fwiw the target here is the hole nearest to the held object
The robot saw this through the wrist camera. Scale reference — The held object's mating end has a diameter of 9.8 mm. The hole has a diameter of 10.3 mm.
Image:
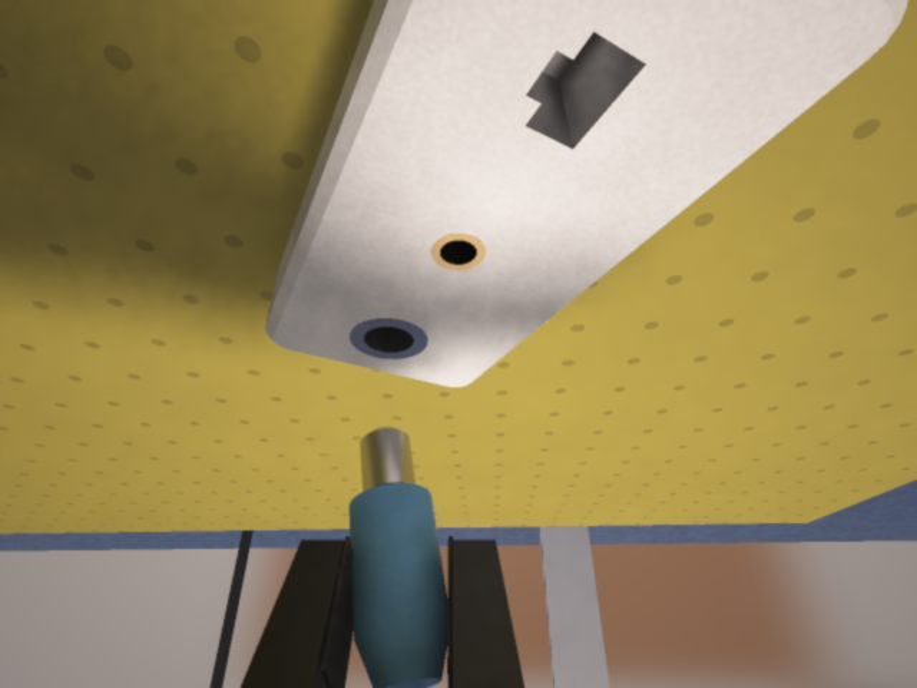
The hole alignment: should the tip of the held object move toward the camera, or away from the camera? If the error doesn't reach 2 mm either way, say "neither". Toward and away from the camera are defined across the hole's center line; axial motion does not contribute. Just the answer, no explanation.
toward
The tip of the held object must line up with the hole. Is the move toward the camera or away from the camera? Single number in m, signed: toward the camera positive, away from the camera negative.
0.007
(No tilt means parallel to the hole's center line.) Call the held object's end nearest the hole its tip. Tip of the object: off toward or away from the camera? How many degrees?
Away, 12°
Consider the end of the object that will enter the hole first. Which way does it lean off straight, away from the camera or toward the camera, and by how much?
Away from the camera, 12°
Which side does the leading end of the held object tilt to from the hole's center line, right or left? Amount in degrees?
left, 8 deg
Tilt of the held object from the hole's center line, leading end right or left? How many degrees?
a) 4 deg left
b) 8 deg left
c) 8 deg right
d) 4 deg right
b
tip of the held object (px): x=384, y=436
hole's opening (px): x=389, y=340
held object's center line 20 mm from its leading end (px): x=394, y=535
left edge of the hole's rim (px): x=363, y=338
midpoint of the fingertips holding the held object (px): x=401, y=562
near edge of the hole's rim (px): x=389, y=326
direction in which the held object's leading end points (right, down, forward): [-0.17, -0.73, 0.66]
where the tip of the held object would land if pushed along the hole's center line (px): x=390, y=357
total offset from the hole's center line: 0.007 m
